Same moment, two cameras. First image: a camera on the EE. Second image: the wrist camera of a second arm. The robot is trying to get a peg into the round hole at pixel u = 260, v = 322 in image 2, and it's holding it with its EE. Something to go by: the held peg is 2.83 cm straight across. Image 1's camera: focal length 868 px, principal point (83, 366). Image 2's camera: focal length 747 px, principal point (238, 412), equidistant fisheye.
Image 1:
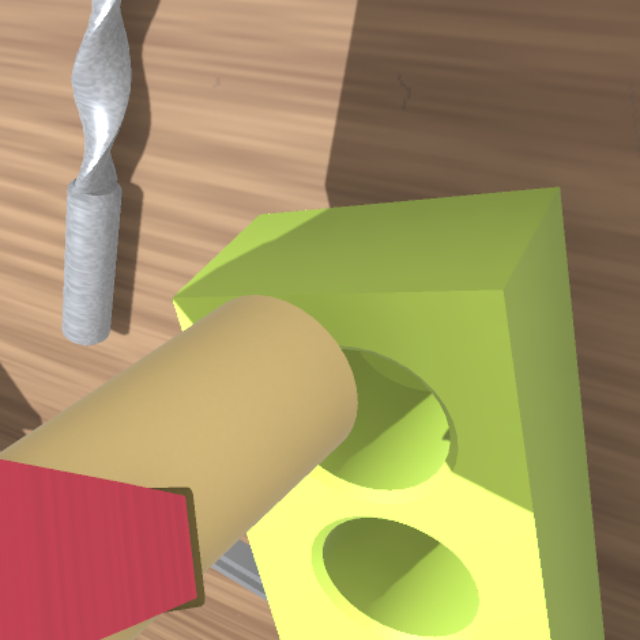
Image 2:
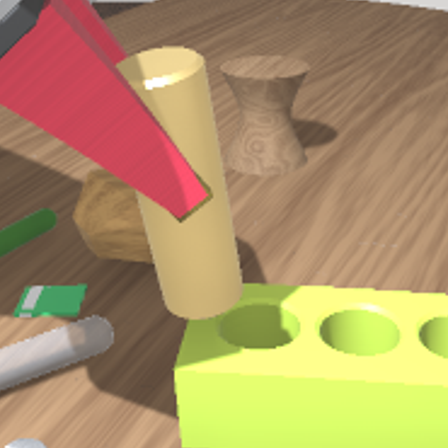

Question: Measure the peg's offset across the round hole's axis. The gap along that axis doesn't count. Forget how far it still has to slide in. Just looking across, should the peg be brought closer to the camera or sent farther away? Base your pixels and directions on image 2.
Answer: farther away

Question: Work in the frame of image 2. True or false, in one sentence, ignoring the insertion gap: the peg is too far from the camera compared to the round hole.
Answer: False, it is not too far from the camera.

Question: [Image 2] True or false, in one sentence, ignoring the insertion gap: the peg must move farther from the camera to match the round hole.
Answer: True, it must move farther from the camera.

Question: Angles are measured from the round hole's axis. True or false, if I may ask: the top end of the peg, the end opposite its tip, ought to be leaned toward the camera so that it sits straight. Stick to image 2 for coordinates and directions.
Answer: False

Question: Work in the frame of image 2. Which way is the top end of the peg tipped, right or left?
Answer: It's tipped left.

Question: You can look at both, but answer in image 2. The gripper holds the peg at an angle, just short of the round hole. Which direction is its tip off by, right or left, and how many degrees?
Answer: Right, 6 degrees

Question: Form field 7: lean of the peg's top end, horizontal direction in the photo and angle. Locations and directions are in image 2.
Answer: Left, 6°

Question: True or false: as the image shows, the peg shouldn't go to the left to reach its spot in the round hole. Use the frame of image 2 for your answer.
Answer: True

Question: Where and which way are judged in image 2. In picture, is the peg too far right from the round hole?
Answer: No

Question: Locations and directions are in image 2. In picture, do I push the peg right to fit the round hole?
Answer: Yes
